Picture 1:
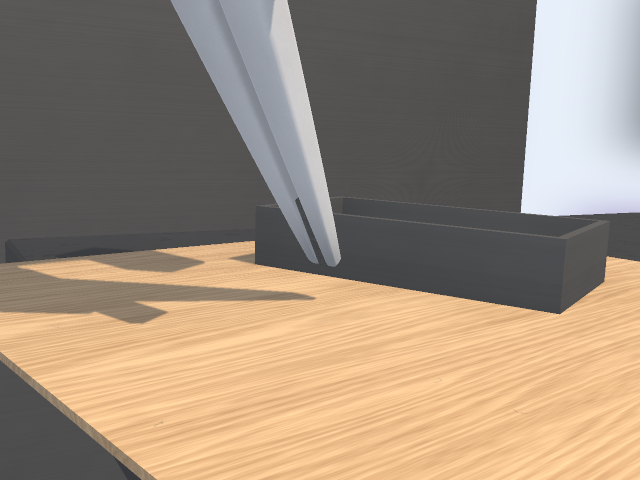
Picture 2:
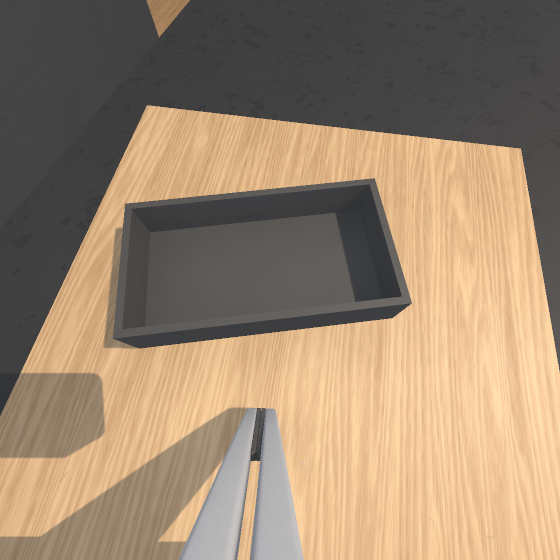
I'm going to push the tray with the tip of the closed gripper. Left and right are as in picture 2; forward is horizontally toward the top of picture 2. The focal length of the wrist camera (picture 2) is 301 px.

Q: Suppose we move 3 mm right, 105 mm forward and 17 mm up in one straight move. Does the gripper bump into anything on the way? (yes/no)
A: yes
